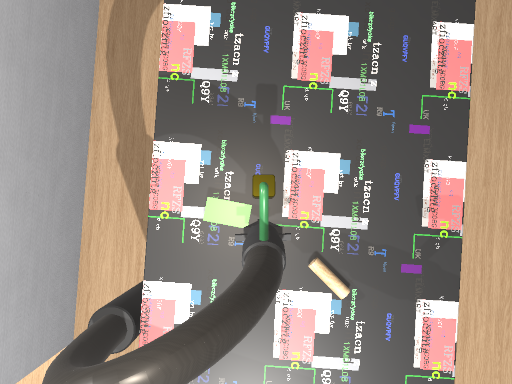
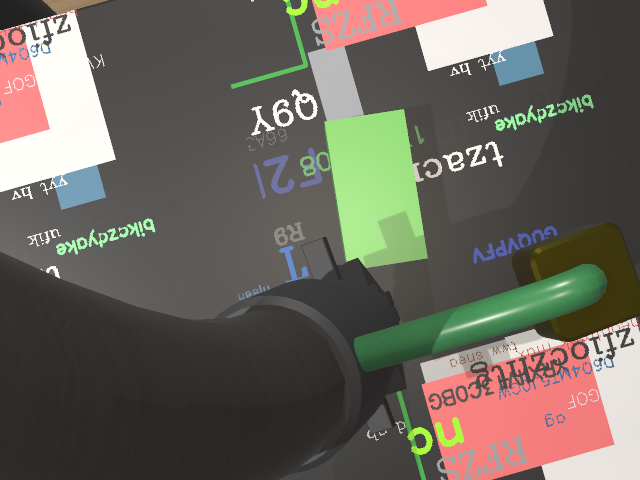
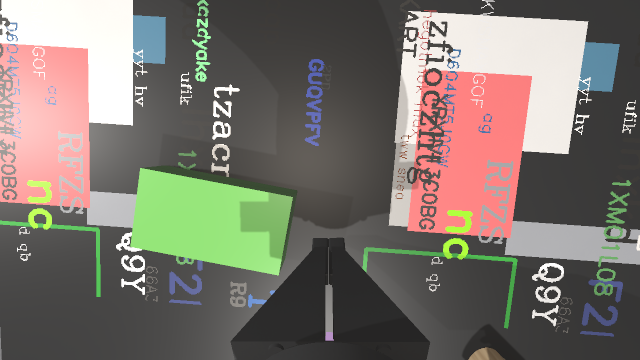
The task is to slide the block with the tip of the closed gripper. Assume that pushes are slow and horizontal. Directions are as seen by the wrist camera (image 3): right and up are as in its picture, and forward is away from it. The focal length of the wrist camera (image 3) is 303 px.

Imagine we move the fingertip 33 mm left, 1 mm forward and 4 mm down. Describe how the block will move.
It slides, and turns clockwise by about 10° (seen from above).
